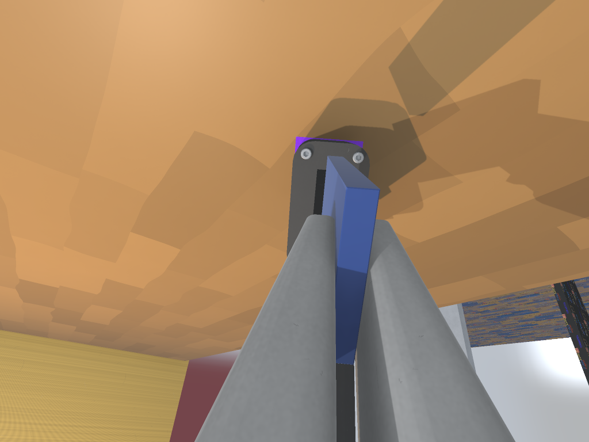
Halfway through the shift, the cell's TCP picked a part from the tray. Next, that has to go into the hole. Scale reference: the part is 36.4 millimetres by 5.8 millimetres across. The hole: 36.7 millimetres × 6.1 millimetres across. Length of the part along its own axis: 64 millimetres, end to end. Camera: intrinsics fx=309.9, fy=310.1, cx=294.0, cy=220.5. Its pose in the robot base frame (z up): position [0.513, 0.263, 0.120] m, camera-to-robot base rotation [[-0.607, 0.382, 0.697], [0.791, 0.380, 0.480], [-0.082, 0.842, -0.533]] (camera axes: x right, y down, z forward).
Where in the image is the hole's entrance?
(320, 210)
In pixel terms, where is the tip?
(330, 204)
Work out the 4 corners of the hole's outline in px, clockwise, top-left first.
(317, 169), (331, 170), (323, 249), (310, 248)
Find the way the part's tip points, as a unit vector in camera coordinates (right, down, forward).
[0.05, -0.28, 0.96]
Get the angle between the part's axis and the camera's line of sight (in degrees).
14
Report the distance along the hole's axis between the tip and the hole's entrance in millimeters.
Unclear from nearly end-on: roughly 13 to 28 mm. A look from the side would help.
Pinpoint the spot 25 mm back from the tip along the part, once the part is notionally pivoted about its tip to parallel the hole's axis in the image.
(335, 222)
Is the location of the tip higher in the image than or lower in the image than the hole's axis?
Higher
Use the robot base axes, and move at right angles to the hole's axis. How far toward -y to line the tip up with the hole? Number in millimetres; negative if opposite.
-1.4
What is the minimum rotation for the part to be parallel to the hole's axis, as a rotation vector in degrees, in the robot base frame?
[0, 0, 0]
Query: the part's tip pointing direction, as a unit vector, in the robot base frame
[0.53, 0.39, -0.75]
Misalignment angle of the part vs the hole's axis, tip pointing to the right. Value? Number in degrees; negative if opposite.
0
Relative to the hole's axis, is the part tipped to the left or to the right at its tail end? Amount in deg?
0°
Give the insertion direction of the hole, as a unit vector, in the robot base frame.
[0.53, 0.39, -0.75]
